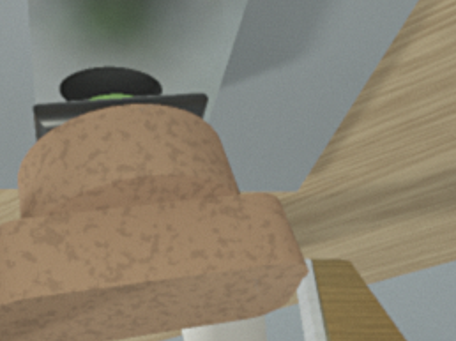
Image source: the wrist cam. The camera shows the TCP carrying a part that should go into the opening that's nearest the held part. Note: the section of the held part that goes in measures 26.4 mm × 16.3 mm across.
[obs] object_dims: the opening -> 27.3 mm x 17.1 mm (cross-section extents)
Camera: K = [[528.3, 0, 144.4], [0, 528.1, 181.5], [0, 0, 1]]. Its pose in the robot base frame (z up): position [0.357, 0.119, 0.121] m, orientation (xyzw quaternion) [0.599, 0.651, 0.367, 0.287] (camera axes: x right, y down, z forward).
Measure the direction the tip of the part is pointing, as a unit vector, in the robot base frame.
[0.04, -0.12, -0.99]
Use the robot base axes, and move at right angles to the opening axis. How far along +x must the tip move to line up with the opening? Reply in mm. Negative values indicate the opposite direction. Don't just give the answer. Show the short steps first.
Move right ≈ 0.6 mm, along [-0.09, 1.00, 0.00]
Move farther from the camera ≈ 5.9 mm, along [1.00, 0.09, 0.00]
x: 0.6 × -0.09 + 5.9 × 1.0 = 5.8 mm
Final answer: 5.8
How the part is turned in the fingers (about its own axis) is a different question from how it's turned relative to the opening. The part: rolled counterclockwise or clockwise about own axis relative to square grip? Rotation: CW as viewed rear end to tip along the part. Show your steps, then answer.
Across its tip, its midline runs from (71, 115) to (147, 109)
Square in the fingers, that would run from (71, 117) to (147, 107)
So it's rolled about 6° clockwise
Final answer: clockwise
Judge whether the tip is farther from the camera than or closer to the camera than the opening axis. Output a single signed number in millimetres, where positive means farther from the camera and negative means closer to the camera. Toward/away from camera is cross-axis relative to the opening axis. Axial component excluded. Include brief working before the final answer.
Tip at (110, 112), opening at (111, 90)
Gap along the axis ≈ 12.9 mm
Pushed straight in, it lands at (108, 74)
Its miss has a component of 16.5 px closer to the camera
Scale that way ≈ 2.8 px/mm
Offset = 16.5 / 2.8 = 5.9 mm
Final answer: -5.9
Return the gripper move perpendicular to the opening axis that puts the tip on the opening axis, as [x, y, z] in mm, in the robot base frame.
[5.8, 1.1, 0.0]
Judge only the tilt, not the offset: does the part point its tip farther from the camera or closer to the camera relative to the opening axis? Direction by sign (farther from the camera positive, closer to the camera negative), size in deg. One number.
2
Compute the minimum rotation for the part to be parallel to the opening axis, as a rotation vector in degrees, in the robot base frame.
[7, 2, 0]
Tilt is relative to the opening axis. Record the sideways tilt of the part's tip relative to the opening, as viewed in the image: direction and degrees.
Left, 7°
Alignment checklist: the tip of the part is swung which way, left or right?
left
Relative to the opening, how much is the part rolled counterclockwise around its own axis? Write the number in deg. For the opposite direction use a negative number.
1
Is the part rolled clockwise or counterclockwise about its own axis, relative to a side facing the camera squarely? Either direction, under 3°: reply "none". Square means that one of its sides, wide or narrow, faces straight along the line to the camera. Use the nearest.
clockwise
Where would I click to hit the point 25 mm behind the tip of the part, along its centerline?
(128, 196)
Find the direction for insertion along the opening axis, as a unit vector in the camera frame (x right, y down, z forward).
[-0.07, -0.82, 0.57]
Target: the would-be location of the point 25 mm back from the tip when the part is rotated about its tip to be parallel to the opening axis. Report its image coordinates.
(113, 200)
